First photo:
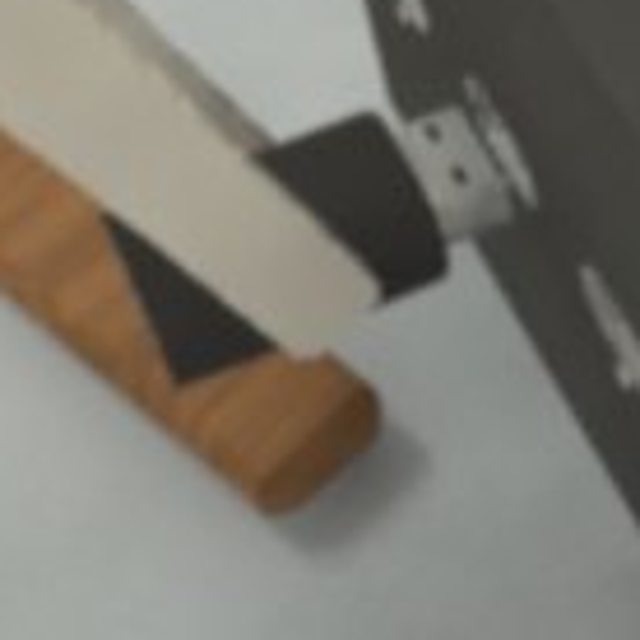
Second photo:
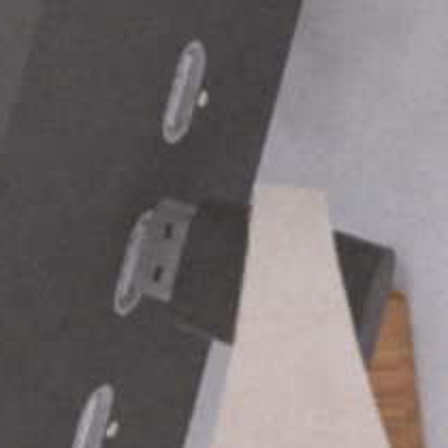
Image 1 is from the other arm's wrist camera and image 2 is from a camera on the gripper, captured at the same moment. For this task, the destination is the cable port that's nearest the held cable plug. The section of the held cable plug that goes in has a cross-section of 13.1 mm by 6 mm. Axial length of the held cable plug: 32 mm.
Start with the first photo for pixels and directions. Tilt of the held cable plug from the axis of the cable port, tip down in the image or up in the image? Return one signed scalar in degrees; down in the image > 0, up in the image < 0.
+1
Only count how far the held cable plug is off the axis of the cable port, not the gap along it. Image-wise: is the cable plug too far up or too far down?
Too far down
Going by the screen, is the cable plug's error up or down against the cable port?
The error is down on the screen.
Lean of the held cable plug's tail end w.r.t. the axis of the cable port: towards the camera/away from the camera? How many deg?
Towards, 2°
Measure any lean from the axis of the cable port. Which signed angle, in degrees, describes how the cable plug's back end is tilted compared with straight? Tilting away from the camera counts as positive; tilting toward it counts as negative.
-2°
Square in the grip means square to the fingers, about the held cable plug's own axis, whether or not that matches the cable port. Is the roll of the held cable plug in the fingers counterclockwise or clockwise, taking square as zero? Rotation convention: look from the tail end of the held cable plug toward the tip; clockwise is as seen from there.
Clockwise
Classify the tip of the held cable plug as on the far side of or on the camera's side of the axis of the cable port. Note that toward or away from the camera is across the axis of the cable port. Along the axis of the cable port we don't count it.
Camera's side
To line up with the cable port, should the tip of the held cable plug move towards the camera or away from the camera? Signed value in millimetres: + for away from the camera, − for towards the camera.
+4.2
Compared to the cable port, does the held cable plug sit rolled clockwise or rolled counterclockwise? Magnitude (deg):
Counterclockwise, 2°
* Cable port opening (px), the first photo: (500, 141)
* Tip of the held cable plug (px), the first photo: (484, 162)
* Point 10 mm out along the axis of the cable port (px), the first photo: (400, 184)
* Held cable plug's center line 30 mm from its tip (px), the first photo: (158, 293)
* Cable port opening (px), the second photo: (137, 262)
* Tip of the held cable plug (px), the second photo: (153, 244)
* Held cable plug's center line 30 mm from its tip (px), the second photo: (359, 313)
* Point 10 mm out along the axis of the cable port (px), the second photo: (200, 283)
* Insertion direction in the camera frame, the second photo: [-0.91, -0.21, 0.35]
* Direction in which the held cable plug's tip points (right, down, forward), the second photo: [-0.90, -0.21, 0.38]
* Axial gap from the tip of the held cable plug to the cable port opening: 2.9 mm
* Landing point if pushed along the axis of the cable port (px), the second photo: (135, 238)
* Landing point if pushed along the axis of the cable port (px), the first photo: (513, 149)
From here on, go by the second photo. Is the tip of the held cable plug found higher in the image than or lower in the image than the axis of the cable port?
Higher
